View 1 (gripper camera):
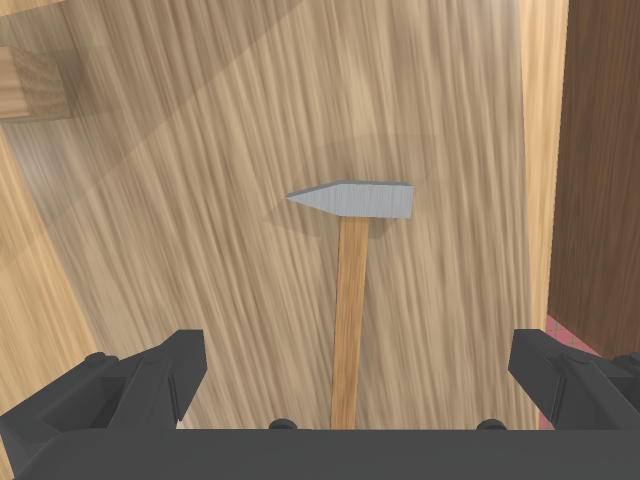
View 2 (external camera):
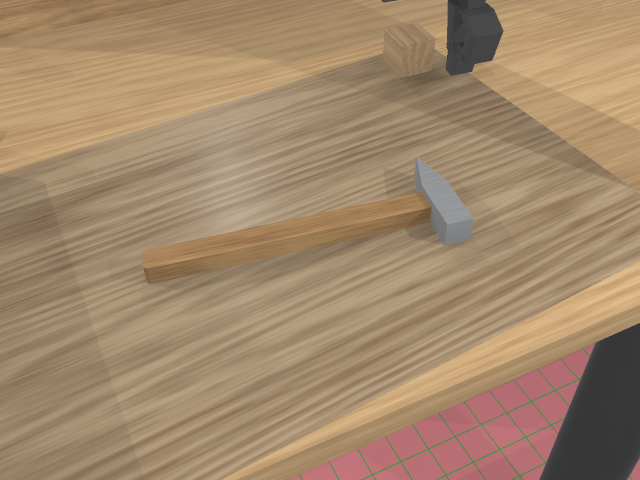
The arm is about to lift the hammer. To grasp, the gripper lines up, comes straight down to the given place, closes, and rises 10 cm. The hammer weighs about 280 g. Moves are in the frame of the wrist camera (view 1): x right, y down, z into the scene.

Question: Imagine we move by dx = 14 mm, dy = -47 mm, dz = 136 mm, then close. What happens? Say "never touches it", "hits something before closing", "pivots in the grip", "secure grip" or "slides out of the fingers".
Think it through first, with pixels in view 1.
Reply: Open fingertips: [289, 222] and [424, 221]
Their height above the table: 11 mm
Way in: clear.
The fingers overlap it by 10 mm from their tips.
Width at the pads: 55 mm
Once gripped, the pads press on it about 5° from head-on.
Weight: about 280 g
Center of mass: [357, 223], 7 mm horizontally from the middle of where it's gripped
The pads can hold that.
Answer: secure grip
